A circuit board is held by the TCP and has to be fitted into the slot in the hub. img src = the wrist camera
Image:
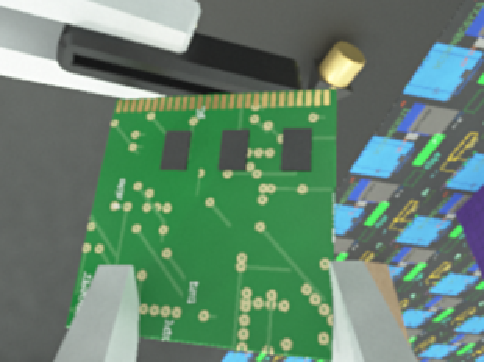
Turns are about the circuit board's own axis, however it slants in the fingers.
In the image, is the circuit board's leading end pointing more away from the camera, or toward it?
away
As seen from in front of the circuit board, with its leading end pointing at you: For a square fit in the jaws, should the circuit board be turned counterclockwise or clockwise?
counterclockwise
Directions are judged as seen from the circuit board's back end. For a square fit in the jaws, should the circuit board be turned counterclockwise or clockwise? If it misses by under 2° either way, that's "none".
clockwise
